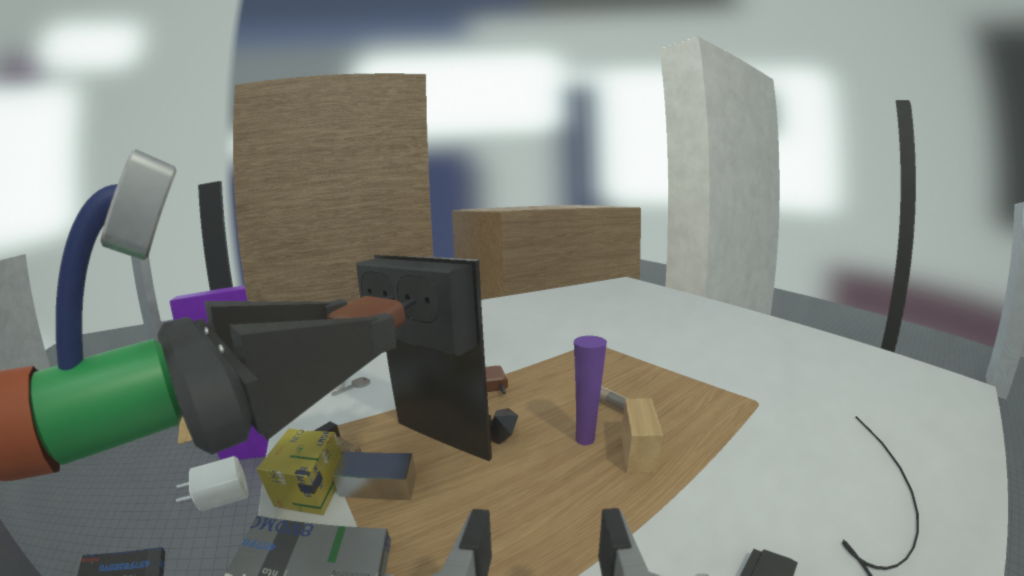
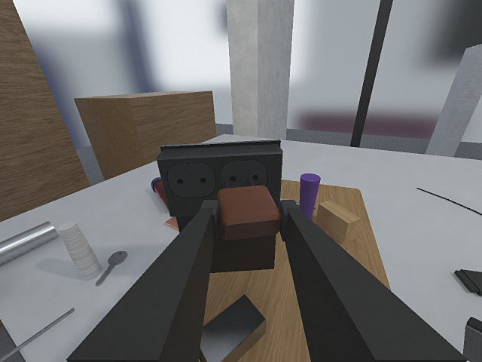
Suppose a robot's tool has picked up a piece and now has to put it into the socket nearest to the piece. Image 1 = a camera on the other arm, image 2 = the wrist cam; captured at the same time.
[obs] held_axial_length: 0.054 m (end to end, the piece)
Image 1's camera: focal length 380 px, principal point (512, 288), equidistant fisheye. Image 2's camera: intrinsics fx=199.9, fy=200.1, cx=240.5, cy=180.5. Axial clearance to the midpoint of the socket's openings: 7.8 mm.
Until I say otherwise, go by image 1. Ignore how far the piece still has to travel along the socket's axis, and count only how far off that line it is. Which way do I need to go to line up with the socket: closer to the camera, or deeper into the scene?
Closer to the camera.

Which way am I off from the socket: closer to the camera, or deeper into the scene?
Deeper into the scene.

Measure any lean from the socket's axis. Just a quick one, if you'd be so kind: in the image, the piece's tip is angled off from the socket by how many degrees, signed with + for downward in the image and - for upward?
-7°

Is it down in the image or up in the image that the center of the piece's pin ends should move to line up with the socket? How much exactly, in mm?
Down, 3.1 mm

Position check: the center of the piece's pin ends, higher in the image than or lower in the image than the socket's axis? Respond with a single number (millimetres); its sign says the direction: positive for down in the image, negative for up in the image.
-3.1

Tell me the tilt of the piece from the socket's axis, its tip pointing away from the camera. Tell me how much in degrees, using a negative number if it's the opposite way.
5

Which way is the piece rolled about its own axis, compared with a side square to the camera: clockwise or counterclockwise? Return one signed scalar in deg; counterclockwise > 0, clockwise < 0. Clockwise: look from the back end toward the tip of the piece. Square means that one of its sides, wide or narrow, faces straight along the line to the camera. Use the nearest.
-27

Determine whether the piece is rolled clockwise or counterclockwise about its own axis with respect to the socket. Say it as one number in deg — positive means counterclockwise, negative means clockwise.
-2

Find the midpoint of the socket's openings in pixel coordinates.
(416, 299)

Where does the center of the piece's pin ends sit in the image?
(403, 298)

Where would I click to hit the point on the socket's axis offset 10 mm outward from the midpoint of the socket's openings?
(406, 302)

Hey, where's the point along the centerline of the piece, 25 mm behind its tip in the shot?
(378, 312)

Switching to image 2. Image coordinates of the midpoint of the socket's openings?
(244, 178)

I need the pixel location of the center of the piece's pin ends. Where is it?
(238, 181)

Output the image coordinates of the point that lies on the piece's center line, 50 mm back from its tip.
(251, 225)

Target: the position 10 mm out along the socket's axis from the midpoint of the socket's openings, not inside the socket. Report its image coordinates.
(244, 183)

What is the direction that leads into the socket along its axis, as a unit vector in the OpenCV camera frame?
[-0.04, -0.44, 0.90]

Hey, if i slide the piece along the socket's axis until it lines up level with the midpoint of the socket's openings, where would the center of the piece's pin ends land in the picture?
(237, 177)

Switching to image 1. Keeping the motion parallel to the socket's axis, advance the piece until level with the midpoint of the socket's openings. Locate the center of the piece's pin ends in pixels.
(411, 296)

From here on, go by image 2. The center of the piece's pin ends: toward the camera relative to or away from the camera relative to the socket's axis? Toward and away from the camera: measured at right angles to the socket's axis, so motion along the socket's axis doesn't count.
Toward

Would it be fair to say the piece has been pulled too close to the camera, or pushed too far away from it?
pulled
